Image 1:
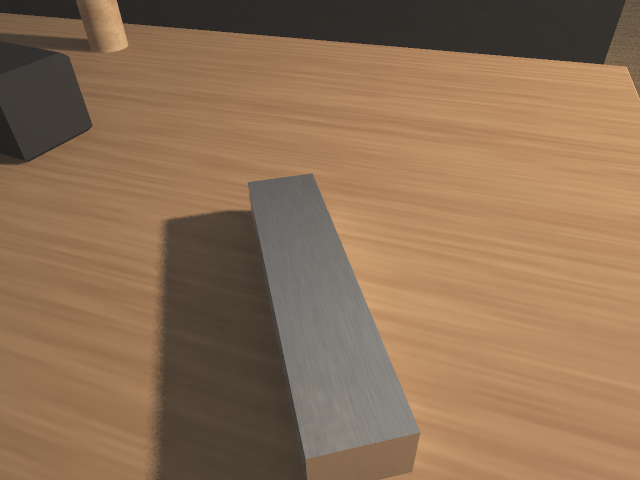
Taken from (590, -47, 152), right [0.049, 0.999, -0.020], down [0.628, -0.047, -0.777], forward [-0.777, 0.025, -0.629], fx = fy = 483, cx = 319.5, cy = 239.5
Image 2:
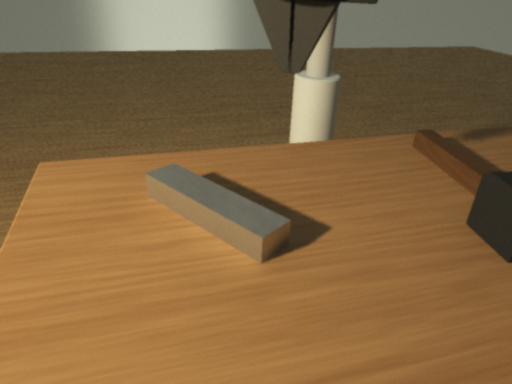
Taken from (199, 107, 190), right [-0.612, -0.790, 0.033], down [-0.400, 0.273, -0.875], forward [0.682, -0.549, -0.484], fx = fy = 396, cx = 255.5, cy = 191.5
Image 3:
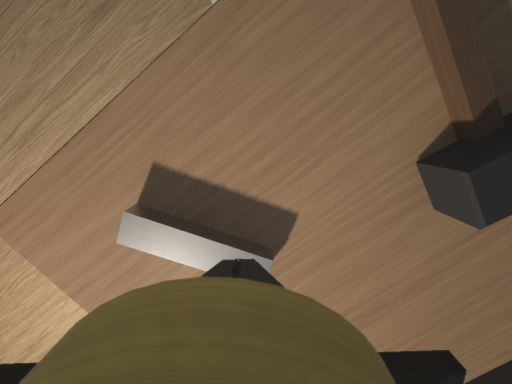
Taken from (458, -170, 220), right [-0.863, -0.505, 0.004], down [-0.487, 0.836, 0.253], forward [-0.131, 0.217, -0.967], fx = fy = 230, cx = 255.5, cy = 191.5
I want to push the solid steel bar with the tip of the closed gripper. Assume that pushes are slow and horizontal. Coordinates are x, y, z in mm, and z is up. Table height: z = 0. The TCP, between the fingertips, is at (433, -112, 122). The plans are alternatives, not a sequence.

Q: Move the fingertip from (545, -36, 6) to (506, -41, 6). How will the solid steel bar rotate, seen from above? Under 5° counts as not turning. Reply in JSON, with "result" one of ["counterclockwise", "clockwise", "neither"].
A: {"result": "neither"}

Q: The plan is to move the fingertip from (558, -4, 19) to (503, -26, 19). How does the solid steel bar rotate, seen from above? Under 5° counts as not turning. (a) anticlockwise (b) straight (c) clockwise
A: b

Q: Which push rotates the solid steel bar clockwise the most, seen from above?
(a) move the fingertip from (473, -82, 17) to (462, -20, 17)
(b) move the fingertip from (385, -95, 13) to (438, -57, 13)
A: (b)

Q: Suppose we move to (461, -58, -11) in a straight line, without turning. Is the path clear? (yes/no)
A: no

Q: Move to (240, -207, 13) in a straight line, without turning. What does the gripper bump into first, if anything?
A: The mallet

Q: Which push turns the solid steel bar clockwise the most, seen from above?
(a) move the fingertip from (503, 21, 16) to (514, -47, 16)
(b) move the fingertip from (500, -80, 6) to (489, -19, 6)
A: (a)
